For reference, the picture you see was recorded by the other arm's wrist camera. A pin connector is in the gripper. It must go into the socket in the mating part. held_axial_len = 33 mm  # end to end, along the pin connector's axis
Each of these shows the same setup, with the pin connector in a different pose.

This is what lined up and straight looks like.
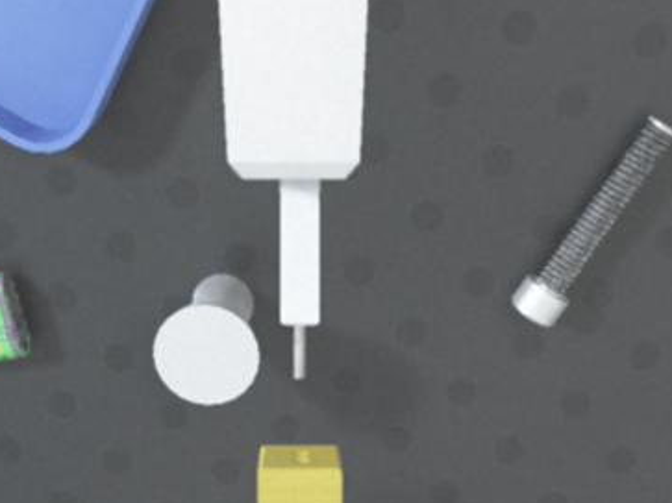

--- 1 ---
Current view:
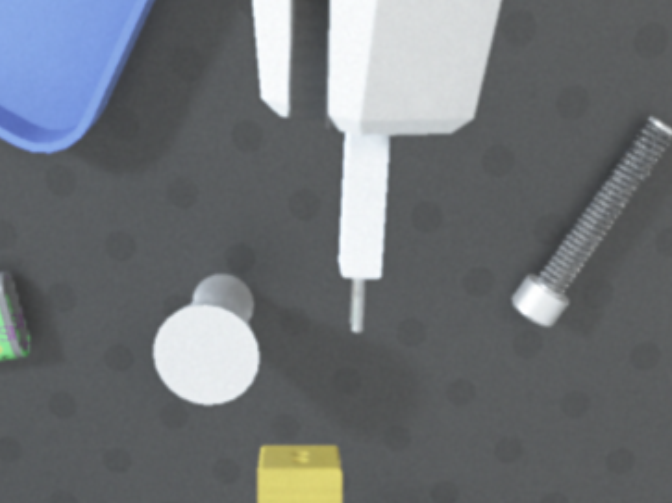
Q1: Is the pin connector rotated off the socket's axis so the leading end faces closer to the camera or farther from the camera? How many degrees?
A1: farther, 8 degrees
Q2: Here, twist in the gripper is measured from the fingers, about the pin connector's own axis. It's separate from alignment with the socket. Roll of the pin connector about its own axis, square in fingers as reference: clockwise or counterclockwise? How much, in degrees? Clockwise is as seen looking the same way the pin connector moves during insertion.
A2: clockwise, 27 degrees
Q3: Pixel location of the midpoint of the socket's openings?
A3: x=299, y=456
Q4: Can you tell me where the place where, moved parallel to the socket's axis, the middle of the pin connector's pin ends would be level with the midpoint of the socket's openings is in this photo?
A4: x=354, y=458
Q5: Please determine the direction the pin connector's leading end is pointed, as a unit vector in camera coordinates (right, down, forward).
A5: [-0.04, 0.91, 0.40]
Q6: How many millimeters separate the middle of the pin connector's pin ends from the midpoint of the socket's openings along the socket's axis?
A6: 16.9 mm

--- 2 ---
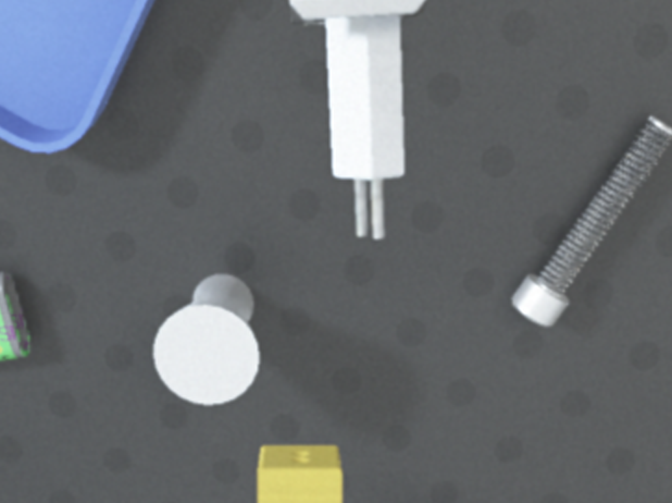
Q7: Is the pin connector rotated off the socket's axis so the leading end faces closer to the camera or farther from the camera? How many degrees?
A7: farther, 3 degrees
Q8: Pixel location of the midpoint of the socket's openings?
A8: x=299, y=456
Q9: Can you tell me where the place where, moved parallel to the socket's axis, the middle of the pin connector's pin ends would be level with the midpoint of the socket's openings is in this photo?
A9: x=367, y=465
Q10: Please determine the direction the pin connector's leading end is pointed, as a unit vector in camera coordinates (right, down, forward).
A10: [0.06, 0.94, 0.33]
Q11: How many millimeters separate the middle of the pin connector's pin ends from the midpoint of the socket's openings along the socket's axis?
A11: 28.1 mm

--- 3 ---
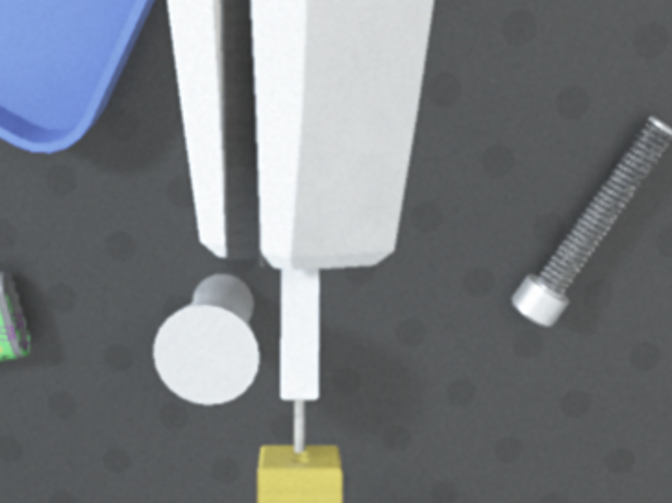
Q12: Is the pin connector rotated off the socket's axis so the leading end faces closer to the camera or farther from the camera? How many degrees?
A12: closer, 5 degrees
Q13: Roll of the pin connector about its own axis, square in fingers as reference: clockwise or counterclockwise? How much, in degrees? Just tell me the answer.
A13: clockwise, 32 degrees
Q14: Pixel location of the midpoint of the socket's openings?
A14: x=299, y=456
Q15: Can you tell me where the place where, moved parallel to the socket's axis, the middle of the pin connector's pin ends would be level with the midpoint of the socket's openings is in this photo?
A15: x=300, y=452
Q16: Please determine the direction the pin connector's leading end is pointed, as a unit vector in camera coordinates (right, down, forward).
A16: [0.00, 0.98, 0.20]
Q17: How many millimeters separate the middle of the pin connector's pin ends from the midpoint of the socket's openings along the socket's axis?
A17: 0.4 mm

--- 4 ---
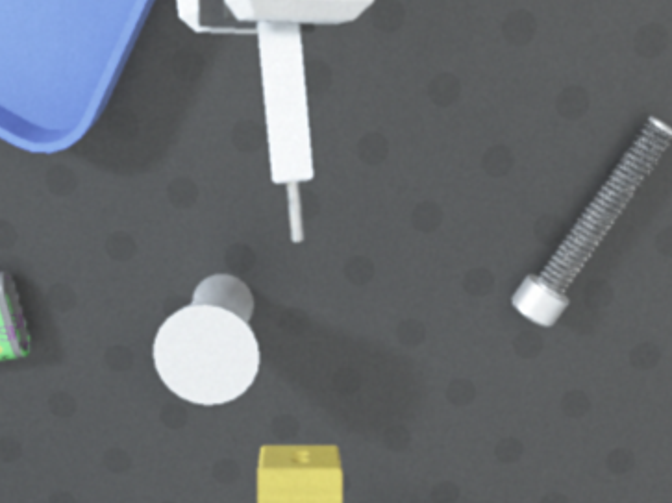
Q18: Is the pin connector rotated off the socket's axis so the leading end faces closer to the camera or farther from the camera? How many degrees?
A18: 0 degrees
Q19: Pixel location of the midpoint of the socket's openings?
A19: x=299, y=456
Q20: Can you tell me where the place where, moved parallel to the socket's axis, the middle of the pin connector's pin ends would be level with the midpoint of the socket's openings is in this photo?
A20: x=298, y=462
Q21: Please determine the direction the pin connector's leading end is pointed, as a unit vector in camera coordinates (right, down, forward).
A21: [0.09, 0.95, 0.28]
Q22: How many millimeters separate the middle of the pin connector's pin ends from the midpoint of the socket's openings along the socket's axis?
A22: 27.6 mm
